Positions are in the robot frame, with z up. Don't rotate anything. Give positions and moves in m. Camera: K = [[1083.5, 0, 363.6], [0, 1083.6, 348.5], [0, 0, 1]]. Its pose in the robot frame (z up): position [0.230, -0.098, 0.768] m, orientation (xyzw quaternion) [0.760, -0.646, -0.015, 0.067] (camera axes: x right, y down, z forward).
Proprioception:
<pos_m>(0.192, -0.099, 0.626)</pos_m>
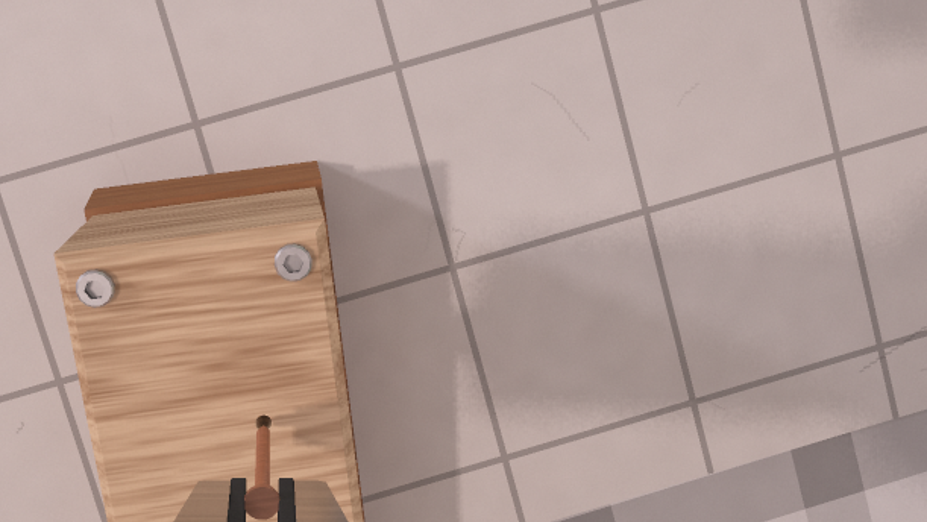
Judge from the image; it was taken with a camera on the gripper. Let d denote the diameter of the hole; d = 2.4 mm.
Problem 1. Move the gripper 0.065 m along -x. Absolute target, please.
(0.127, -0.099, 0.626)
